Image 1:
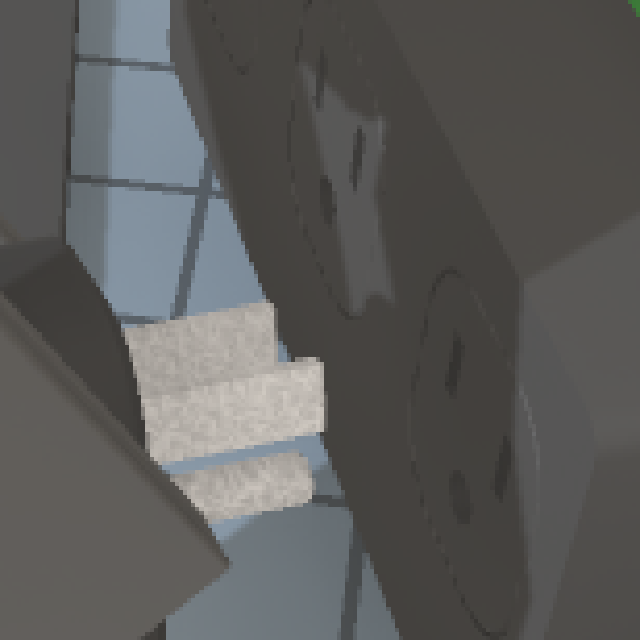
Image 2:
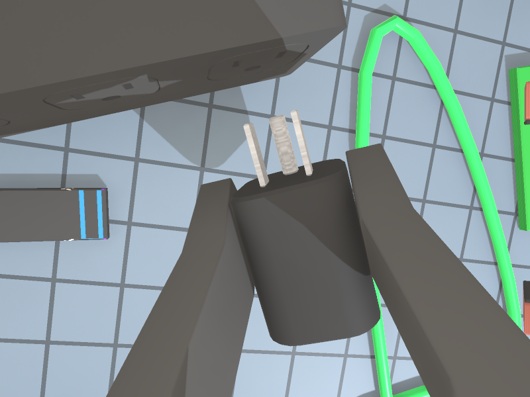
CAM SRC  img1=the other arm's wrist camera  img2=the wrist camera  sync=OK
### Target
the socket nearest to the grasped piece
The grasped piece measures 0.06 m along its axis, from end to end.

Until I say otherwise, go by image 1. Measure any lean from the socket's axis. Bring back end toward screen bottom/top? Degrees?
Toward screen top, 3°

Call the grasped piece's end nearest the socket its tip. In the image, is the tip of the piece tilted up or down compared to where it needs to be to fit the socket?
up

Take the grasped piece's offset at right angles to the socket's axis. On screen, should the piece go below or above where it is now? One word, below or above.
below

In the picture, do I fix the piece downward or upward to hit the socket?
Fix it downward in the picture.

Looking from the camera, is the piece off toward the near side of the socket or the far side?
Near side

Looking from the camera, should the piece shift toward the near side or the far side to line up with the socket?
Far side
